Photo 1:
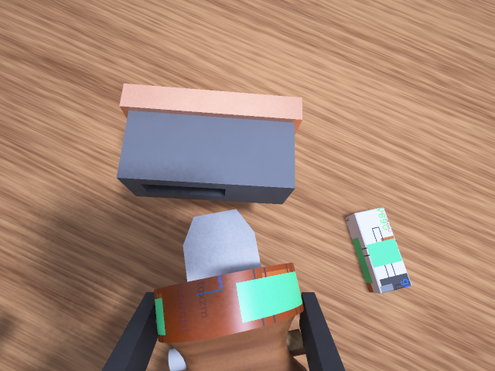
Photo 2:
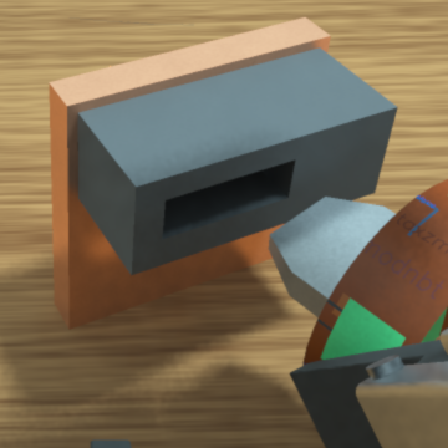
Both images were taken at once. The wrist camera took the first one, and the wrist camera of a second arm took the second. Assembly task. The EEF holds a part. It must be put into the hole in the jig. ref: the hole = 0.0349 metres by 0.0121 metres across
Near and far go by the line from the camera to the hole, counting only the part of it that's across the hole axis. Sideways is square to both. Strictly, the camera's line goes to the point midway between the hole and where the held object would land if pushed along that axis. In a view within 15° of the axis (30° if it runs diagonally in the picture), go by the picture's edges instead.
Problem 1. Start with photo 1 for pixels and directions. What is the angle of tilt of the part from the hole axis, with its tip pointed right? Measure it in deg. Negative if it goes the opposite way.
-12.6
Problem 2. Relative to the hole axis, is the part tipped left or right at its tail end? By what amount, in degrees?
12.6° right
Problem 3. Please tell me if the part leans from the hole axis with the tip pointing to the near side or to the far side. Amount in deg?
2.4° to the far side
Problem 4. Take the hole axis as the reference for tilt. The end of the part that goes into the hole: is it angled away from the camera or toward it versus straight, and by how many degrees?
Away from the camera, 2.4°
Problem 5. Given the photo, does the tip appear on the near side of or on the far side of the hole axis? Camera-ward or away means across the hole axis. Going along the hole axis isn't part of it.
Far side
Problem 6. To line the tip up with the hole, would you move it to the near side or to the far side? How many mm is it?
4.1 mm to the near side
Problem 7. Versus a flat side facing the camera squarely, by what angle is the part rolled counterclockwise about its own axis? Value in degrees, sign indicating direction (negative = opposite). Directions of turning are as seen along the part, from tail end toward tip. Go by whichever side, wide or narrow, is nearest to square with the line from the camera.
3.8
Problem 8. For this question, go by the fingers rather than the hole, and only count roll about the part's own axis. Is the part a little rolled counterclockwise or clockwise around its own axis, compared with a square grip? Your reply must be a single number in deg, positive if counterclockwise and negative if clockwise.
-0.1
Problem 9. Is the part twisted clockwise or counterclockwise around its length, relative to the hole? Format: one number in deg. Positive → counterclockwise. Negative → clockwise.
4.4
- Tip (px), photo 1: (215, 214)
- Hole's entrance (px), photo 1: (185, 190)
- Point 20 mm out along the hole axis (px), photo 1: (180, 236)
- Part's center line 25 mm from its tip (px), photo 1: (224, 271)
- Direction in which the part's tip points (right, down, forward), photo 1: [-0.19, -0.94, 0.30]
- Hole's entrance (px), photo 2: (229, 199)
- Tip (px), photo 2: (297, 222)
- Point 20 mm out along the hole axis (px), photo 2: (280, 255)
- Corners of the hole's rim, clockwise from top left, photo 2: (165, 200), (295, 159), (288, 197), (162, 239)
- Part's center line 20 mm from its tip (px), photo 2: (367, 271)
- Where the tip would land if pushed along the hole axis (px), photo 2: (275, 200)
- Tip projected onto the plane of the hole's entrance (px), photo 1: (216, 195)
